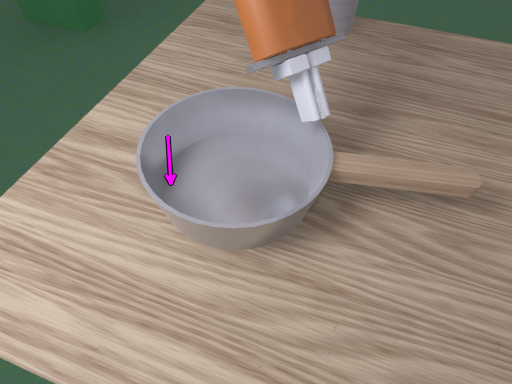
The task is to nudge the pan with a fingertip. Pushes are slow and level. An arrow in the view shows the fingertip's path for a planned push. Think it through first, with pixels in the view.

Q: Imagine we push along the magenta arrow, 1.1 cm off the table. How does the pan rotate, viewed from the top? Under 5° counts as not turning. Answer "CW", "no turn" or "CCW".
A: Center of mass: [244, 172]
Path: [167, 136] to [170, 183]
Looking along the push, its line passes 6.8 cm right of the center of mass.
Pushing on the right turns it counterclockwise.
Answer: CCW
